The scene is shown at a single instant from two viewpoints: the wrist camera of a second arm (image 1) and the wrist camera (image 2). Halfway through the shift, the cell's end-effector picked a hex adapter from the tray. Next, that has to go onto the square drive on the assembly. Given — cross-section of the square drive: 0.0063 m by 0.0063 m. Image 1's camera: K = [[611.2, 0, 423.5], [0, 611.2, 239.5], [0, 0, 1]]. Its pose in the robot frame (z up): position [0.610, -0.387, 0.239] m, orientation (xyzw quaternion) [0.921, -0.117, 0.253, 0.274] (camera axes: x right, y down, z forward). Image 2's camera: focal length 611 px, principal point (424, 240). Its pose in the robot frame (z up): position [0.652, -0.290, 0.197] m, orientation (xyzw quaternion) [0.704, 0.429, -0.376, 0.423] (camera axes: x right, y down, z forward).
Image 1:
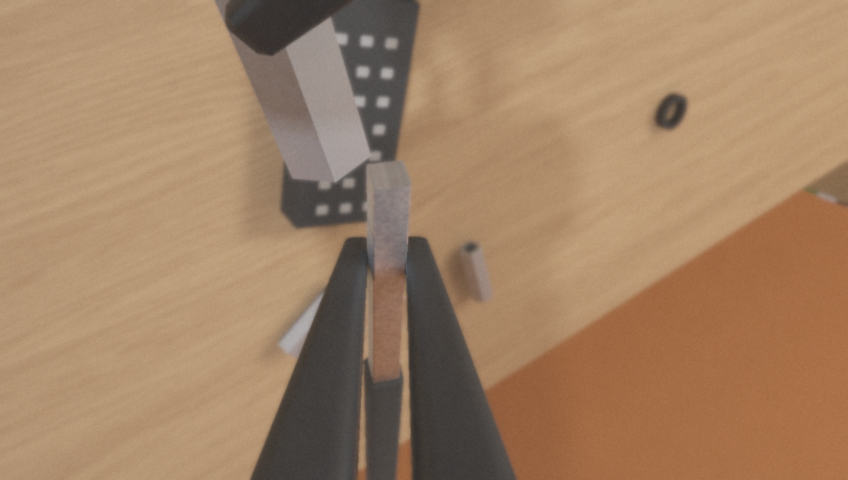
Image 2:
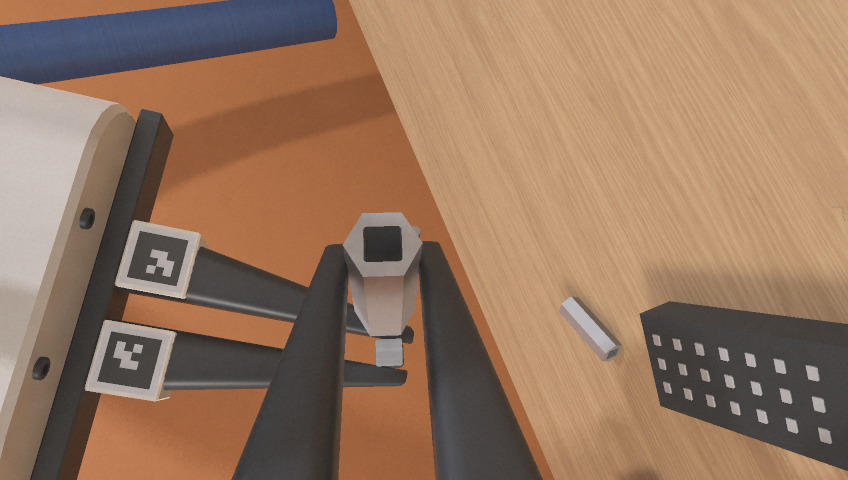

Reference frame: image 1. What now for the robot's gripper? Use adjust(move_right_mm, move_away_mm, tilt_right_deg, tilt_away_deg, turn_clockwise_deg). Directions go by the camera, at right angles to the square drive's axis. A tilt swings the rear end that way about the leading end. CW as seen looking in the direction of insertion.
adjust(9.3, 2.2, 13, 1, 0)
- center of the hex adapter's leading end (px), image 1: (329, 154)
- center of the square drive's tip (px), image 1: (388, 174)
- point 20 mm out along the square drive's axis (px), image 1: (391, 65)
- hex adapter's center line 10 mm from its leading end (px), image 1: (309, 100)
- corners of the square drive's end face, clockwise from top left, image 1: (366, 164), (403, 160), (412, 185), (373, 189)
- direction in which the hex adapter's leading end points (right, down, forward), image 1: [0.15, 0.64, 0.75]
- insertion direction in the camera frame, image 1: [-0.06, 0.68, 0.73]
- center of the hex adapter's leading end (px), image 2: (384, 310)
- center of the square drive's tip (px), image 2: (389, 352)
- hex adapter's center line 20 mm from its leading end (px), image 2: (383, 281)
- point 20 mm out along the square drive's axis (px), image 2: (388, 350)
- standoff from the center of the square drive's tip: 6.1 mm
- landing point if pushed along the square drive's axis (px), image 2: (385, 312)
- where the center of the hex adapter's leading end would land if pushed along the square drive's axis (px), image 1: (331, 184)
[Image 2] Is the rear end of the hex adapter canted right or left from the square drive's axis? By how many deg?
0.2° right
